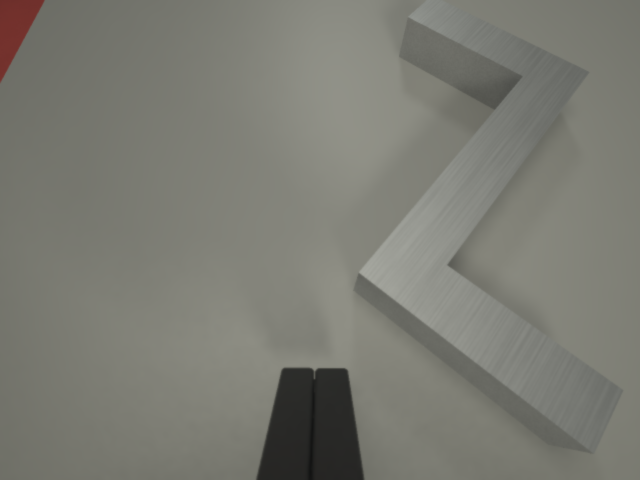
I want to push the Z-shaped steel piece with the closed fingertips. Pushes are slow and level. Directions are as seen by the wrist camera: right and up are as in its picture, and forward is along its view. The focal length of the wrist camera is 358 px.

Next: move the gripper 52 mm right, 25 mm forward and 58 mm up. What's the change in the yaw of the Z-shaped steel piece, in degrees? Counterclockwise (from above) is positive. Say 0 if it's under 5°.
0

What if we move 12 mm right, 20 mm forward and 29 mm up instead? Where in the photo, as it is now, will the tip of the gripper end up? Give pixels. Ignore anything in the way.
(344, 295)

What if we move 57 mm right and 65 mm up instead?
(469, 204)

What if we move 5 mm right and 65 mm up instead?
(329, 206)
